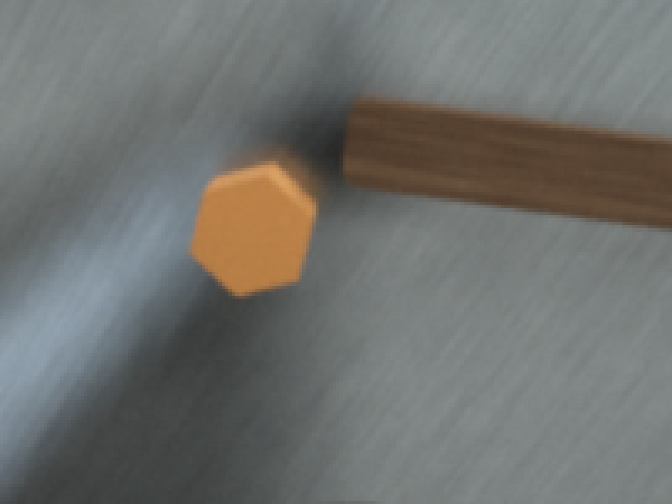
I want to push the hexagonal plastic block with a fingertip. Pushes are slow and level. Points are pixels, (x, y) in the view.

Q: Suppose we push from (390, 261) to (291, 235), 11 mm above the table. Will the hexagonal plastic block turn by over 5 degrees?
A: No.
